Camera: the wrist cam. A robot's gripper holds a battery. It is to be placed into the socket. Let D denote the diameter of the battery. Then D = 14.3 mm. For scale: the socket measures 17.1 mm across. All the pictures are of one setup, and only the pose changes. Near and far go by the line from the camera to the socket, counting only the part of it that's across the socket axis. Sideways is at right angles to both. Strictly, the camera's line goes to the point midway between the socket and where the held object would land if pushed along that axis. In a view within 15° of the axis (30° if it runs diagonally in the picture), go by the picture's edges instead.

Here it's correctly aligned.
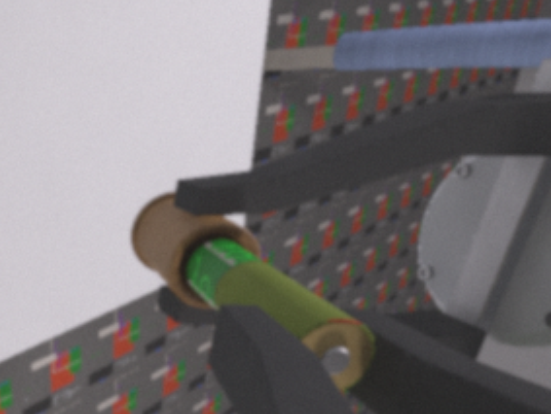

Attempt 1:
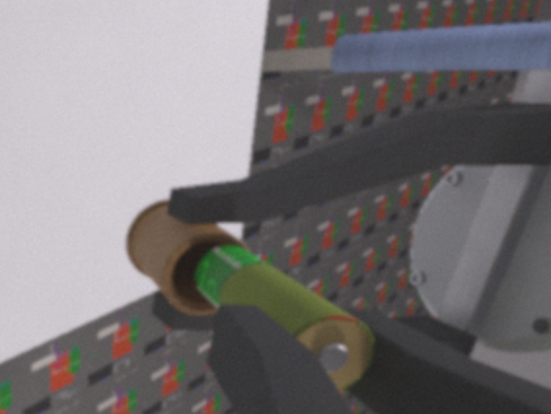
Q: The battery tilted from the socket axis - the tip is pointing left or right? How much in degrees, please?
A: right, 3°
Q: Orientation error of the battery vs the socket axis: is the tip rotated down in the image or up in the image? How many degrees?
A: down, 2°
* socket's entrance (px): (207, 274)

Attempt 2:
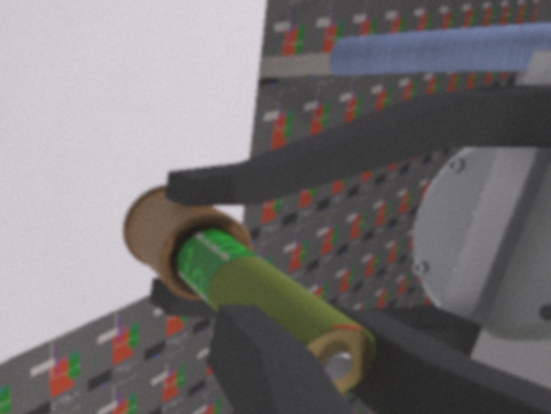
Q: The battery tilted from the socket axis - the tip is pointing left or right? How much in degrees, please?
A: left, 4°
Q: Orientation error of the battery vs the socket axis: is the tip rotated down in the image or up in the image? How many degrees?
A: up, 5°
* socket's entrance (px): (205, 257)

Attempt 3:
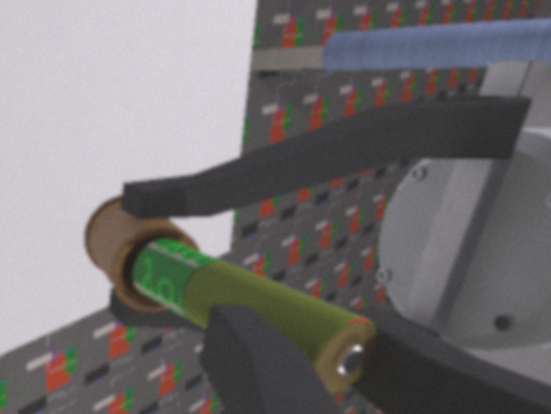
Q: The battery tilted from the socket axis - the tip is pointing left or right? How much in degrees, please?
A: left, 22°
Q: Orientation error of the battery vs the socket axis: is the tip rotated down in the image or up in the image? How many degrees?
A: up, 1°
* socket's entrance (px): (157, 270)

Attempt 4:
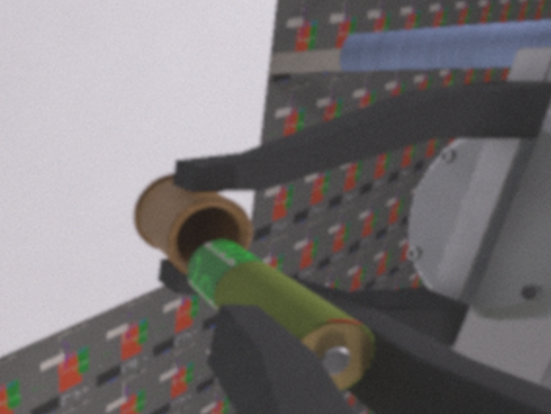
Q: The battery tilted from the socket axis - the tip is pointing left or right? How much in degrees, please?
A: left, 1°
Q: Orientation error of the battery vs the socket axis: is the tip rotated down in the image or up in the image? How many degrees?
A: 0°
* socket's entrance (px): (209, 238)

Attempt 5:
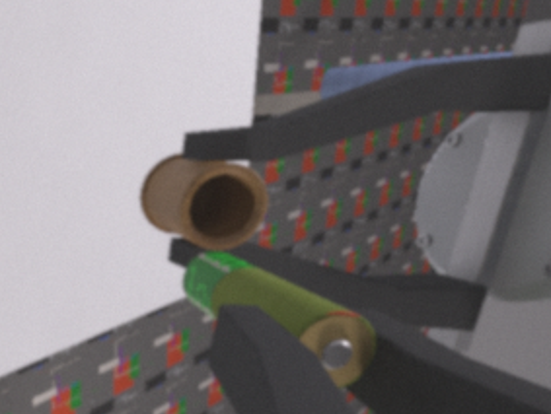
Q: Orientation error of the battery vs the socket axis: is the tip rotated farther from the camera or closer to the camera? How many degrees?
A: closer, 1°
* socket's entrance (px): (224, 207)

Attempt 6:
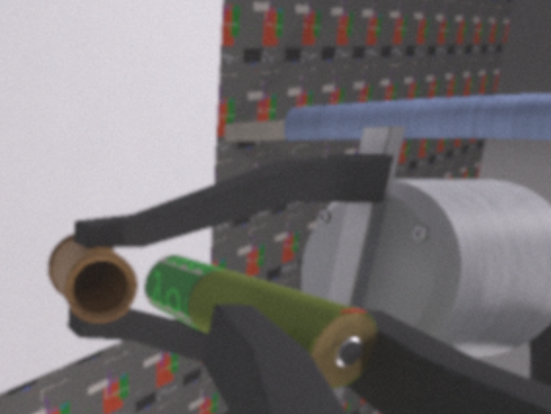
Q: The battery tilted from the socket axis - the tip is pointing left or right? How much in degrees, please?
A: left, 16°
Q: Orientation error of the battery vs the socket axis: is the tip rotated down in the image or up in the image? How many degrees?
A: up, 1°
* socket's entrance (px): (101, 288)

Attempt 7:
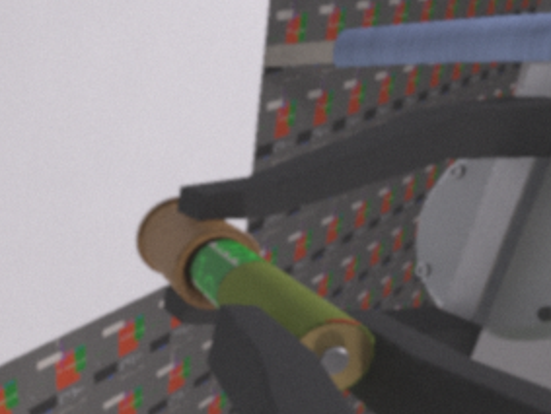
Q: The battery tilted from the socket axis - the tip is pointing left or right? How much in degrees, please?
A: right, 2°
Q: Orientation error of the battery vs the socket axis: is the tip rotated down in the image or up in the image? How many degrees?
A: 0°
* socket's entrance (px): (217, 269)
